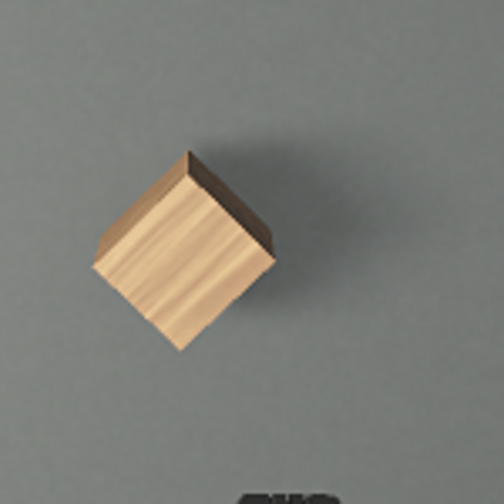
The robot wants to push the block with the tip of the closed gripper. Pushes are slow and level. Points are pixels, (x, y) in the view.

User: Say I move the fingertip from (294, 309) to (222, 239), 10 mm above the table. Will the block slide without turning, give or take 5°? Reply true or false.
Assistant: false
